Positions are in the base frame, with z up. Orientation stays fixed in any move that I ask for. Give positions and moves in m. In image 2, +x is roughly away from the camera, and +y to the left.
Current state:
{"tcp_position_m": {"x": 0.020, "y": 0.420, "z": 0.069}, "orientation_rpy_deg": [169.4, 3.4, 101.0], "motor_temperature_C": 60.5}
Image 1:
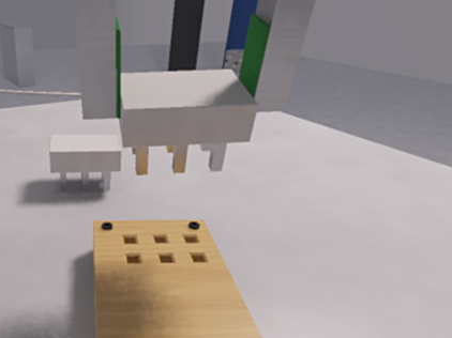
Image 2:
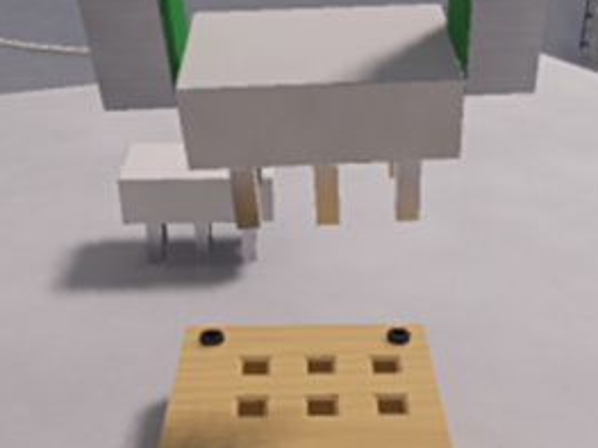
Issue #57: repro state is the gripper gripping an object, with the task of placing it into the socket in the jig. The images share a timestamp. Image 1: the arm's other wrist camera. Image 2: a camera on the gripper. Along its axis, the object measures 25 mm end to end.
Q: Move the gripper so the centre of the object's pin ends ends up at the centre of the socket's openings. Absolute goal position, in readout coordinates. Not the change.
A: {"x": 0.019, "y": 0.421, "z": 0.034}
